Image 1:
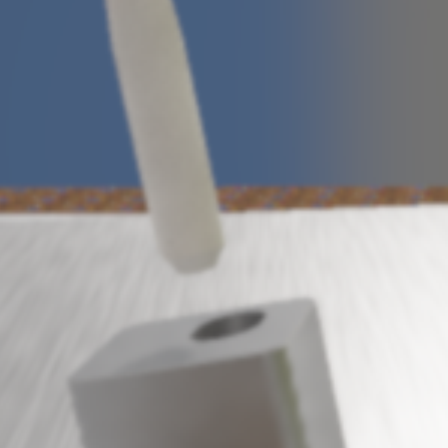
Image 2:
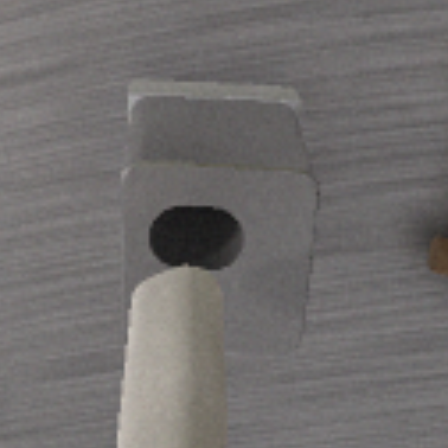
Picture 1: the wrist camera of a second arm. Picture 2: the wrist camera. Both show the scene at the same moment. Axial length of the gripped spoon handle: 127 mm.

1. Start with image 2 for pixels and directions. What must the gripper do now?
Roll the gripped spoon handle 27.6 degrees clockwise, as seen from its tail end. Move the gripped spoon handle 3.6 mm right and 4.6 mm toward the camera. Then push it straight in.
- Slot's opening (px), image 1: (228, 325)
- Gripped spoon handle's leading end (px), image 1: (196, 268)
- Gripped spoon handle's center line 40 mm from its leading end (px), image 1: (150, 57)
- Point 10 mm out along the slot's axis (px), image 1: (217, 273)
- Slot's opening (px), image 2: (196, 238)
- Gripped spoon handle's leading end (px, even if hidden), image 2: (176, 288)
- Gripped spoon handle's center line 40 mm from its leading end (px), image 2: (172, 425)
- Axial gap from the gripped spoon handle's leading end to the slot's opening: 10.8 mm
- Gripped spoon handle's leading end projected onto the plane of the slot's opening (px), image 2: (177, 260)
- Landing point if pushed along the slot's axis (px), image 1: (208, 324)
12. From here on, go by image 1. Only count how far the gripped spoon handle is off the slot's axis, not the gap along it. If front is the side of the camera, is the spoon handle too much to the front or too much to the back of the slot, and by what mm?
Too much to the back, 4.7 mm.
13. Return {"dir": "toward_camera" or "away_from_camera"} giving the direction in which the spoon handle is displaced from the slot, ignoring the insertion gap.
{"dir": "away_from_camera"}
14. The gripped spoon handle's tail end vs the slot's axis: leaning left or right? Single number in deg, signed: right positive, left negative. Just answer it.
0.0
